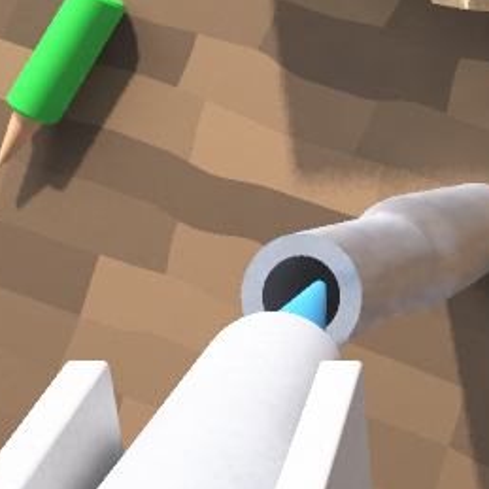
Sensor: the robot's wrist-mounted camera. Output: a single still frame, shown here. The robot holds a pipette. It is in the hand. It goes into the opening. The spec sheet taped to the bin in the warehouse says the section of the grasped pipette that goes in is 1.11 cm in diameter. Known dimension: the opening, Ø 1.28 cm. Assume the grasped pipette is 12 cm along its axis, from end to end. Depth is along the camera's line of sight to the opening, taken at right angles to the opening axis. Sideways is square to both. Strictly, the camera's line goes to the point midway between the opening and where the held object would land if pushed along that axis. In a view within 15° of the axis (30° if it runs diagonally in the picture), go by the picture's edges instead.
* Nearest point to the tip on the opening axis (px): [288, 301]
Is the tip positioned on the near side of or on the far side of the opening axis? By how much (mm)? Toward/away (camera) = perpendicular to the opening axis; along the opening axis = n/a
Near side, 5 mm
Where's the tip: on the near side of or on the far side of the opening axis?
Near side
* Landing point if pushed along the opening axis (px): [330, 283]
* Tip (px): [318, 288]
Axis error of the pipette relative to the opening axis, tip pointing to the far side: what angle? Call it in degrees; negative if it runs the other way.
11.2
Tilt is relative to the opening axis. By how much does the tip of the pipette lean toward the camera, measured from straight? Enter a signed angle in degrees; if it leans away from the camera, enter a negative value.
-11.2°
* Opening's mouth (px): [300, 296]
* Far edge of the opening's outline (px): [264, 310]
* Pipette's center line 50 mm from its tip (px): [264, 399]
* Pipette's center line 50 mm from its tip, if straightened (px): [145, 355]
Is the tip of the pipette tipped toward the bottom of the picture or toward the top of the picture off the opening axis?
Up
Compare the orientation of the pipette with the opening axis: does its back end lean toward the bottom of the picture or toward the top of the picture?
Down
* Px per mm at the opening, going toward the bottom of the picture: 6.4
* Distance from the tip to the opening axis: 5 mm
